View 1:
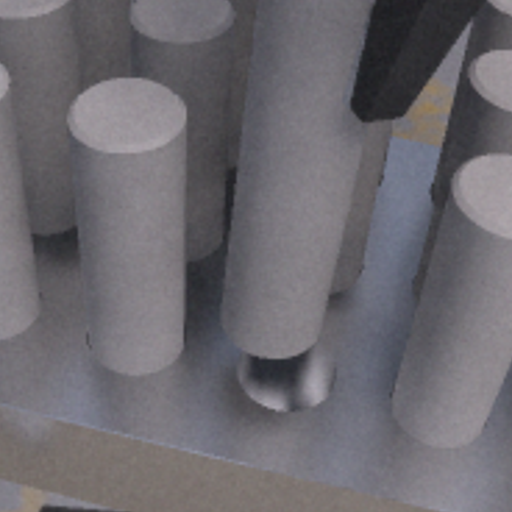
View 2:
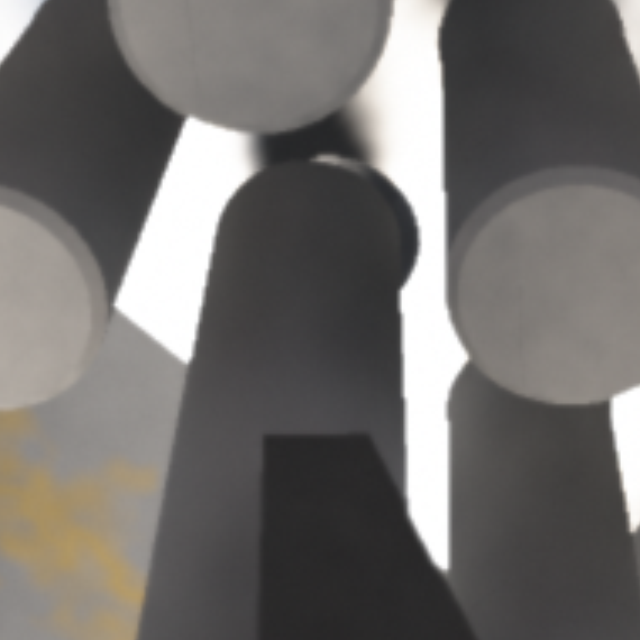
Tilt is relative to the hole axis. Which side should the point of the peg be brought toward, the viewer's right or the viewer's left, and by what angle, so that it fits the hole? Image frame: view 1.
The viewer's right, 2.3°
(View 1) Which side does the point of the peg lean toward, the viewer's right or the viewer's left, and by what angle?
The viewer's left, 2.3°
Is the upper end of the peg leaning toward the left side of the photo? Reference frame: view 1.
No
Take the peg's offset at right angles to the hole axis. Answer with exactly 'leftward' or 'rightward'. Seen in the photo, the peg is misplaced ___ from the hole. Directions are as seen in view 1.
leftward
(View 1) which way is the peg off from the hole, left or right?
left
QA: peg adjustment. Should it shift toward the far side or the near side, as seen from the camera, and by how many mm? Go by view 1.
Near side, 3.0 mm
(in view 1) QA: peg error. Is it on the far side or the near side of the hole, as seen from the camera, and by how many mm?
Far side, 3.0 mm
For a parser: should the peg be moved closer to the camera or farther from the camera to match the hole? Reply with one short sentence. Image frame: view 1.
It should be moved closer to the camera.
